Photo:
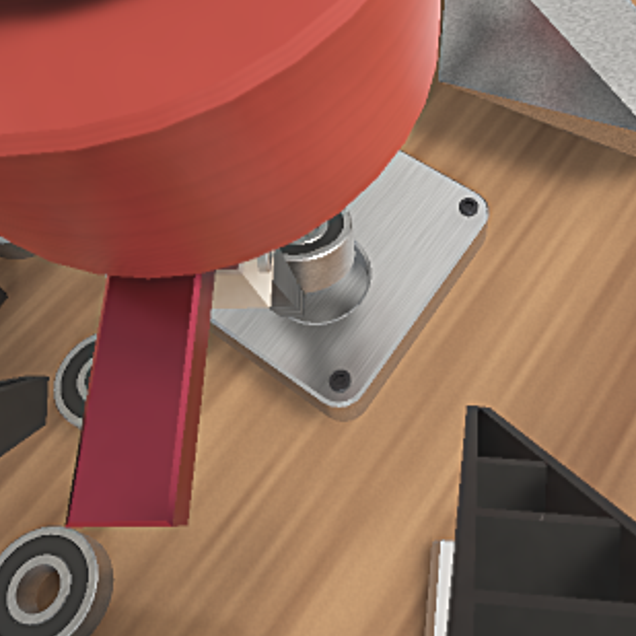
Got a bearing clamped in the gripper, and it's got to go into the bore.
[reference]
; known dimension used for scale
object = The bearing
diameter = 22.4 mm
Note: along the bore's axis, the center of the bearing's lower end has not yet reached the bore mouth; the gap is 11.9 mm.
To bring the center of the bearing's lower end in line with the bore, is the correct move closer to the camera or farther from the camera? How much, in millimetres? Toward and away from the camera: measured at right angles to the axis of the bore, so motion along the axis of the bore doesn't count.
farther, 0.7 mm

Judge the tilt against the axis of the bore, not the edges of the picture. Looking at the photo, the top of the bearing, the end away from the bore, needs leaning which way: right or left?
left

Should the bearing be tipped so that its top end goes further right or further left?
left

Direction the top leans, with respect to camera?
Away from the camera.

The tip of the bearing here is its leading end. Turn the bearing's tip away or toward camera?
away
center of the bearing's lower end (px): [304, 257]
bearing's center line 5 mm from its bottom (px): [302, 240]
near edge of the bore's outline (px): [332, 318]
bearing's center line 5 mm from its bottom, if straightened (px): [301, 247]
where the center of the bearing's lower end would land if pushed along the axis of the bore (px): [311, 280]
